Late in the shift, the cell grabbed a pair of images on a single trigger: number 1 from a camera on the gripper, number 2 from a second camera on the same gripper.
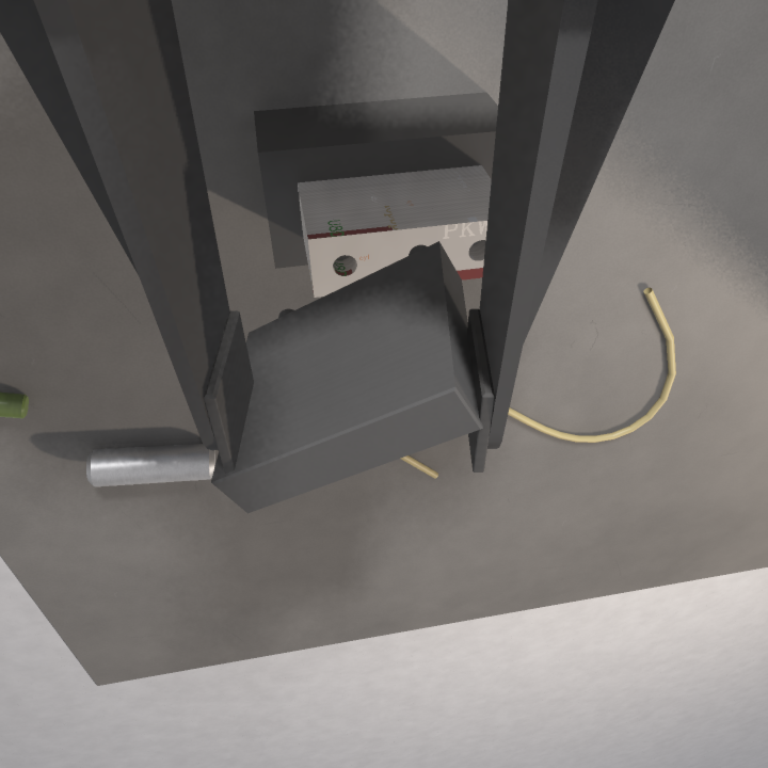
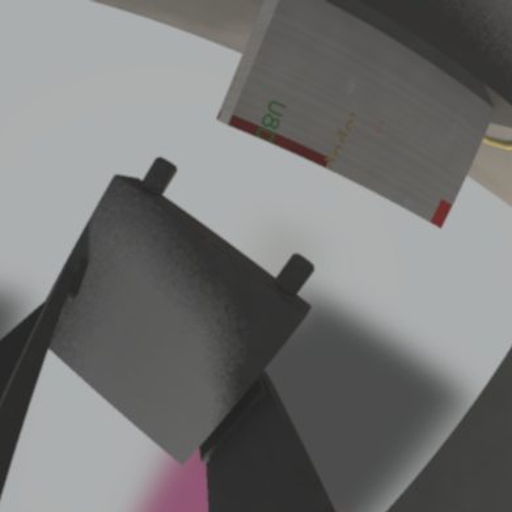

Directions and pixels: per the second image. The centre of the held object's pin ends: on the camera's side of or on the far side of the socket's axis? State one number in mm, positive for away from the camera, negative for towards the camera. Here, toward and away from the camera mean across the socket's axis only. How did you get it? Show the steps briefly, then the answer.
The second image: leading end at (235, 207), socket at (332, 171)
The first image: leading end at (352, 286), socket at (413, 258)
Let g be the gap along the axis, d the offset away from the second image's camera, and s the offset to the right in the second image
s ≈ -15.2 mm
In the second image it looks 14.9 mm out along the axis: 1.0 g - 0.02 d = 14.9
In the first image it looks 0.6 mm out along the axis: 0.57 g + 0.82 d + 0.01 s = 0.6
Solving: g = 14.7 mm, d = -9.3 mm
Final answer: -9.3
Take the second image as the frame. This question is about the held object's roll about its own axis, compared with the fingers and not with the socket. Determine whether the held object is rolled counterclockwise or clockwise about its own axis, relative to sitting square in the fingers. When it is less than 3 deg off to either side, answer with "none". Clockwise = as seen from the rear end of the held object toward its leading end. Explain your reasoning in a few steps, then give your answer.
Across its leading end, its midline runs from (159, 155) to (316, 267)
Square in the fingers, that would run from (148, 155) to (310, 256)
So it's rolled about 29° counterclockwise
Final answer: counterclockwise
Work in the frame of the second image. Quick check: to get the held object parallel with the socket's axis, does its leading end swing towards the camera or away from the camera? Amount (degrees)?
4 deg towards
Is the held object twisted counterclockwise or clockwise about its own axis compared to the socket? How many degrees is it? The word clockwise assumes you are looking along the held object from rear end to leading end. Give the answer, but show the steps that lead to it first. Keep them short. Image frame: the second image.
Across its leading end, its midline runs from (159, 155) to (316, 267)
Matched to the socket, that would run from (148, 155) to (310, 256)
So it's rolled about 29° counterclockwise
Final answer: 29 deg counterclockwise
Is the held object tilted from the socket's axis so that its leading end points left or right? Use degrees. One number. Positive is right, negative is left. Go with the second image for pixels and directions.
+10
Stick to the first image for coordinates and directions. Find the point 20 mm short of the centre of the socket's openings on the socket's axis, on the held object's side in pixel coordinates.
(432, 305)
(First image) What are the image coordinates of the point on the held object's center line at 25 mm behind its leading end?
(347, 358)
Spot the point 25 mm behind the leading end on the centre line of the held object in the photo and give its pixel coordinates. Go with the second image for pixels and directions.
(169, 305)
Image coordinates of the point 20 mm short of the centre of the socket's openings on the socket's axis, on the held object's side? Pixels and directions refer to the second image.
(294, 253)
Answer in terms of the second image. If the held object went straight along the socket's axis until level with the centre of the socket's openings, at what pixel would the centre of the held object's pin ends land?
(263, 140)
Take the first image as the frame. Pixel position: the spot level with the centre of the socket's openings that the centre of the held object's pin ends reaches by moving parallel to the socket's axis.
(344, 252)
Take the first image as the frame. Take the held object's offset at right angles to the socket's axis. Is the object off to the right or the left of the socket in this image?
The left
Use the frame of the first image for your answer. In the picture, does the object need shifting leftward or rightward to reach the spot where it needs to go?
It needs shifting rightward.
